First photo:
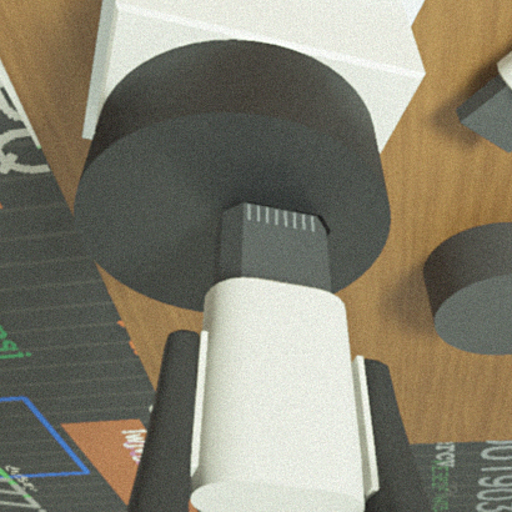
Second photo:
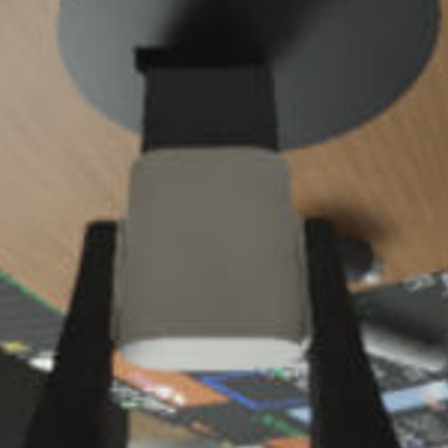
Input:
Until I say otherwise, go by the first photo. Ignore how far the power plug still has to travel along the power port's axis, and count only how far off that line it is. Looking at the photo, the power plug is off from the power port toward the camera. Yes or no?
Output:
Yes
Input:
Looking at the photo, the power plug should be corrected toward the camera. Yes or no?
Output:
No
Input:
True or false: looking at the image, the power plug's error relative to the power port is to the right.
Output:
False
